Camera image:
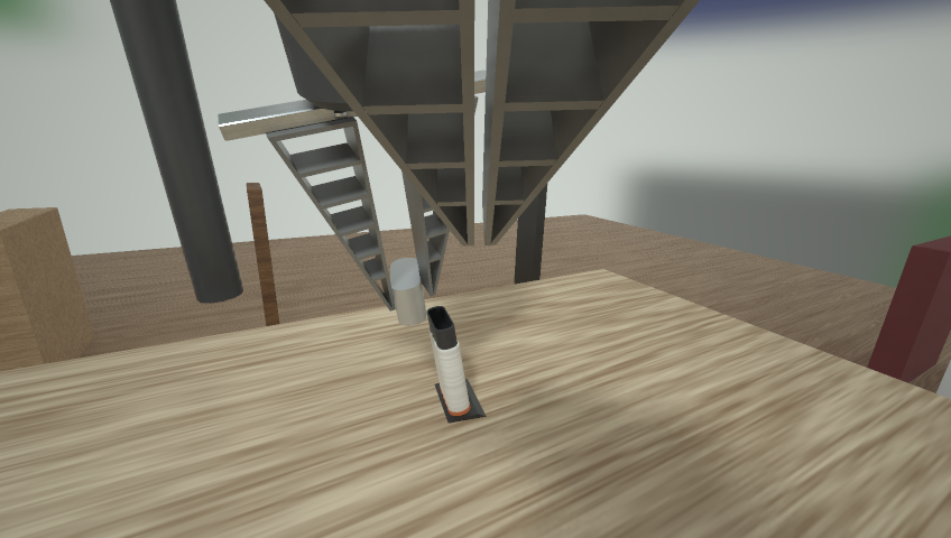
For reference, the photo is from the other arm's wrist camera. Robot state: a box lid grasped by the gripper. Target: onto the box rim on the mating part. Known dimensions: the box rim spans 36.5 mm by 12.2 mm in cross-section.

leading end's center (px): [411, 306]
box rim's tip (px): [439, 317]
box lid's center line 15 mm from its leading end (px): [407, 285]
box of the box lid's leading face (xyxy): [397, 290, 426, 326]
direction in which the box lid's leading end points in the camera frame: [0.10, 0.88, 0.46]
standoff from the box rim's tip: 12.0 mm
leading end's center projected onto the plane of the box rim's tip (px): [415, 324]
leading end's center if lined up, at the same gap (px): [436, 300]
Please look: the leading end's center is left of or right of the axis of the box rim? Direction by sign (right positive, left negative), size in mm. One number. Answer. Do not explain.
-15.6
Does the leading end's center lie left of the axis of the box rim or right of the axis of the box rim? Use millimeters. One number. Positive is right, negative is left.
-15.6
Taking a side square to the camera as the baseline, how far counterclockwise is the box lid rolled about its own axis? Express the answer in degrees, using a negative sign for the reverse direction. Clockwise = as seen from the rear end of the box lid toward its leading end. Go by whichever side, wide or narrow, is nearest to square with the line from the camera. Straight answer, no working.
-3
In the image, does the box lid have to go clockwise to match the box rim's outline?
No.
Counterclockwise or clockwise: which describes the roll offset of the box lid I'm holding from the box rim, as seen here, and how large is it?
Clockwise, 7°.
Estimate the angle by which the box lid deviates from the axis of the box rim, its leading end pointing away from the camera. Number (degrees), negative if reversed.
7
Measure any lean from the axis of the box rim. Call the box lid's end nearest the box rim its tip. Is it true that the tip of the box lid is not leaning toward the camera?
Yes
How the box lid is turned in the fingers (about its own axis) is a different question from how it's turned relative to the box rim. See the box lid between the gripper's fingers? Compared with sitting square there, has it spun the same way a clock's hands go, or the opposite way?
It has spun the same way as a clock's hands, by 16°.
